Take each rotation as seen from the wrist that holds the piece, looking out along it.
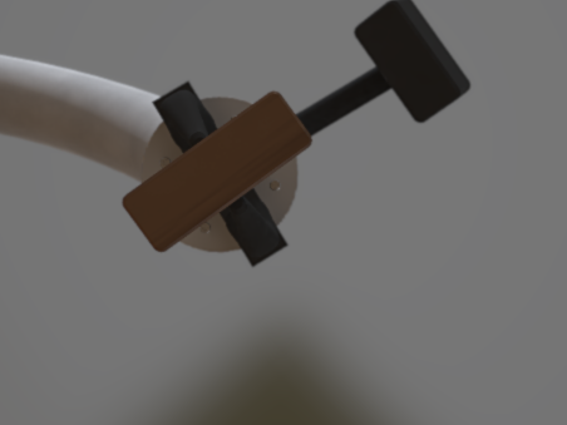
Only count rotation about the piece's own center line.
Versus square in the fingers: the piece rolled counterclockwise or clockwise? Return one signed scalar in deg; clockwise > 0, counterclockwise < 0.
+4.7
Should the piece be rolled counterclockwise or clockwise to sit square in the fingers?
counterclockwise
